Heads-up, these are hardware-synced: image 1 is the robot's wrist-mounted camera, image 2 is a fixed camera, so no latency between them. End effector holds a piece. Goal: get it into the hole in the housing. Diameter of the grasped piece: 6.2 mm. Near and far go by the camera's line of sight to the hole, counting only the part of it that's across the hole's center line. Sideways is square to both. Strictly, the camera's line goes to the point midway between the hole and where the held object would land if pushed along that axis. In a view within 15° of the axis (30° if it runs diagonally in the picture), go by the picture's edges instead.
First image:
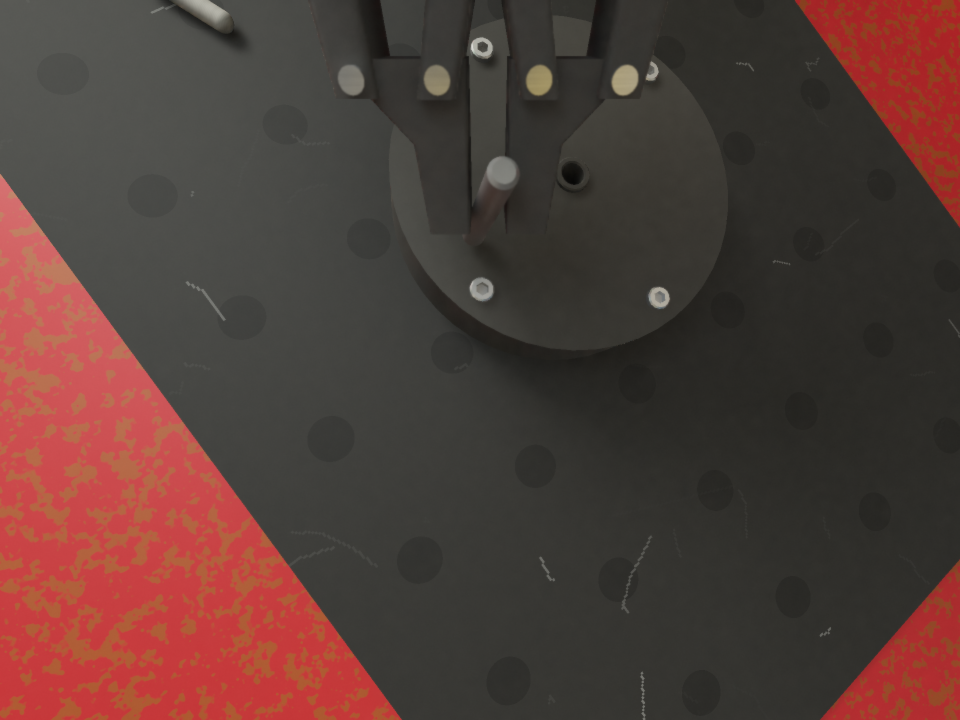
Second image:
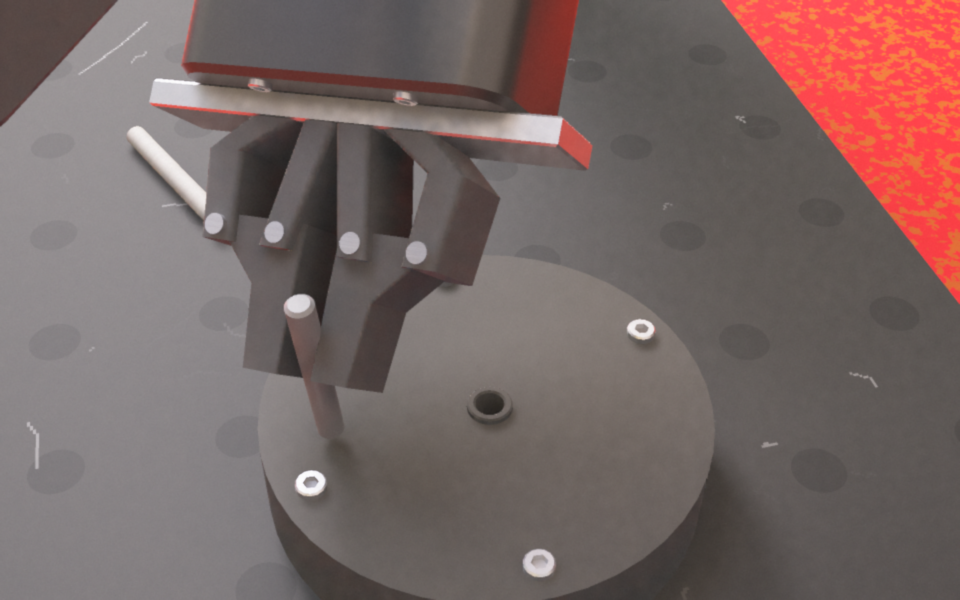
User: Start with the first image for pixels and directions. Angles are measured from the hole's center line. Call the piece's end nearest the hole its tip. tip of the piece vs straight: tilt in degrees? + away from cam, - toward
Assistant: +7°
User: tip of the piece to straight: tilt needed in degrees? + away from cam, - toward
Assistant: -7°
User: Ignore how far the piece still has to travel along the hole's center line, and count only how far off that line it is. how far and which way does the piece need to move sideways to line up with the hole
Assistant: 16.9 mm right
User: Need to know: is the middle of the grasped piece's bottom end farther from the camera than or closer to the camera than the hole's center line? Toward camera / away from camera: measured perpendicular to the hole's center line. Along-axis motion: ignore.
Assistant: Closer
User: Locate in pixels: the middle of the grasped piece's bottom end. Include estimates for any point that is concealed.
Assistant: x=473, y=235
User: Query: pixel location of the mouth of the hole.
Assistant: x=573, y=173
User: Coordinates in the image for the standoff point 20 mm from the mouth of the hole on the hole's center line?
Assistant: x=600, y=132
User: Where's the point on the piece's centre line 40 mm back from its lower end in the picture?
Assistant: x=498, y=182
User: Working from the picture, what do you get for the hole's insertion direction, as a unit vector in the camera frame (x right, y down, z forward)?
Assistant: [-0.17, 0.12, 0.98]
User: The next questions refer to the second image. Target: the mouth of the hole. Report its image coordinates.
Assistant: x=489, y=402
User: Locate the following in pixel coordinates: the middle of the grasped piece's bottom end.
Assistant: x=331, y=429
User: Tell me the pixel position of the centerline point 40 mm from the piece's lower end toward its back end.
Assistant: x=303, y=320
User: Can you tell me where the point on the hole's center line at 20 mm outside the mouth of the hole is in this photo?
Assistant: x=491, y=343
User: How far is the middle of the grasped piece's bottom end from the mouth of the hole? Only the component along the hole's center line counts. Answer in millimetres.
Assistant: 0.4 mm
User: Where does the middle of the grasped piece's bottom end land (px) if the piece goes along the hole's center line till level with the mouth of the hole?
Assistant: x=331, y=430
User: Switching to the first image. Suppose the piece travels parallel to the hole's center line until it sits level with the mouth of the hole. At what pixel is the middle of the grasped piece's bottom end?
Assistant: x=473, y=236
